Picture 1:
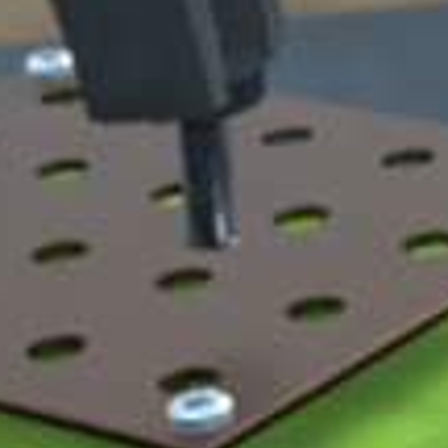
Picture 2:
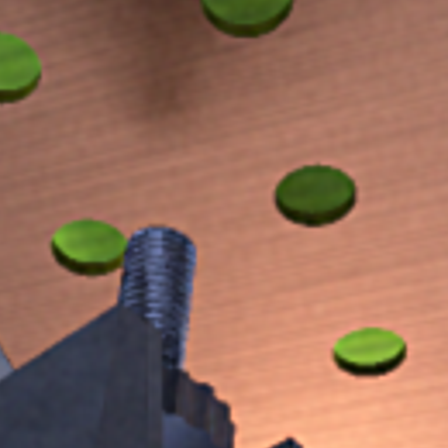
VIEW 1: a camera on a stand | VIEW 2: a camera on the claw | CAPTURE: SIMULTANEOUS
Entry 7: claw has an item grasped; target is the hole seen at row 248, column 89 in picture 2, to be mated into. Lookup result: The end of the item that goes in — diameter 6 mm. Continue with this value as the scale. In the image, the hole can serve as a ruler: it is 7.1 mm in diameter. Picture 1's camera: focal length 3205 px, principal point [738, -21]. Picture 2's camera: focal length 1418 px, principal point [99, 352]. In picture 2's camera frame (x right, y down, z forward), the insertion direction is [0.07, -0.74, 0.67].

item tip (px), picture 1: [210, 242]
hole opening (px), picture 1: [315, 308]
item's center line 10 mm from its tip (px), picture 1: [205, 160]
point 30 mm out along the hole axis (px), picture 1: [282, 60]
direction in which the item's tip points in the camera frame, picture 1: [0.00, 0.95, 0.33]
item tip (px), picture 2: [161, 249]
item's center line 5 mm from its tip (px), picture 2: [155, 294]
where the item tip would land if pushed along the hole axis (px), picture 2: [165, 177]
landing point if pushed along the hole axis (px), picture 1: [221, 315]
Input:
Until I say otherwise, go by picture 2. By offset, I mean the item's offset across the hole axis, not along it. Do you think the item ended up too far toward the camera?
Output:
Yes
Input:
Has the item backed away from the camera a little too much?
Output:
No
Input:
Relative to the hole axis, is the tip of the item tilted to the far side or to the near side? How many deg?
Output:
near side, 3.2 deg
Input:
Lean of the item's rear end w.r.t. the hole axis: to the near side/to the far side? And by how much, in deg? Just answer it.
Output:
far side, 3.2 deg
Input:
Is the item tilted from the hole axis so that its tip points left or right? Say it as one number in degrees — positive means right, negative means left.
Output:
3.4
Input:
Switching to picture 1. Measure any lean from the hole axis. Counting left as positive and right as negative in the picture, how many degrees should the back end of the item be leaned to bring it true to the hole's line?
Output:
4.2°
